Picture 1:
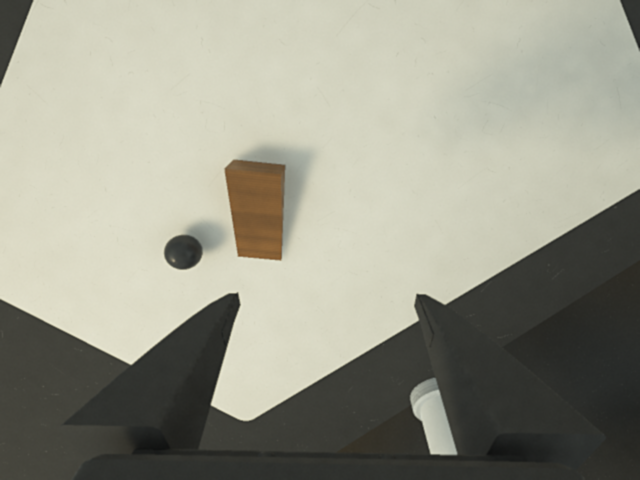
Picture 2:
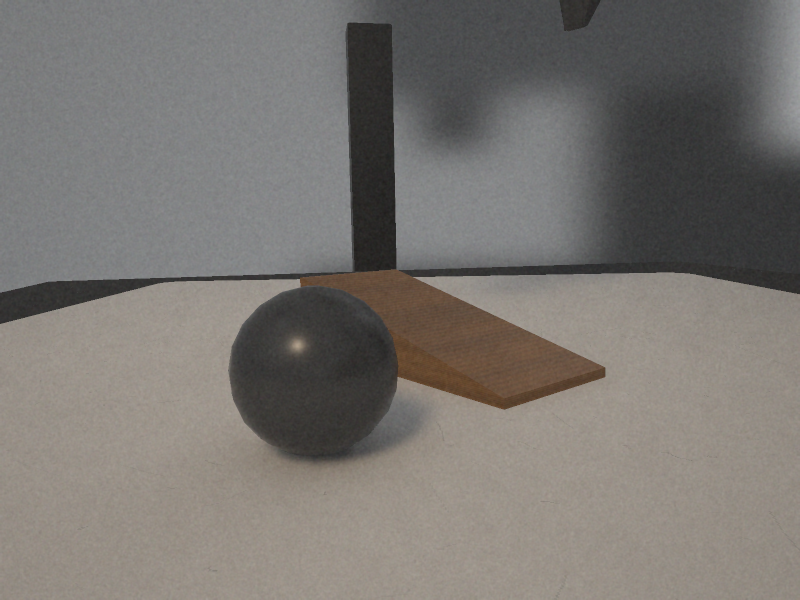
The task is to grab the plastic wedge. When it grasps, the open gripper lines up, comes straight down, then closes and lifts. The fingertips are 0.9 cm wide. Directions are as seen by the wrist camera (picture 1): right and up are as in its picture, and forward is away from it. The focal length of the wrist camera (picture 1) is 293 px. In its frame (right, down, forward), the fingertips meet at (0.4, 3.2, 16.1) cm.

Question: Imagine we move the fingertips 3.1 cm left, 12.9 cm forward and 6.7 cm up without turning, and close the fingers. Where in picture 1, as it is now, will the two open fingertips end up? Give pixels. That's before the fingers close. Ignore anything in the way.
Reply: (243, 204) and (340, 204)

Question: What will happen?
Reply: A finger hits the plastic wedge on the way in.

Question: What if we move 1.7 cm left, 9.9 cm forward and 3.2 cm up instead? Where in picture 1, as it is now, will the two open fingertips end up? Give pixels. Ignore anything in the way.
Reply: (250, 239) and (358, 240)

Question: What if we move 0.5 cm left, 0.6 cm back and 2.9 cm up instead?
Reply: (227, 246) and (408, 246)
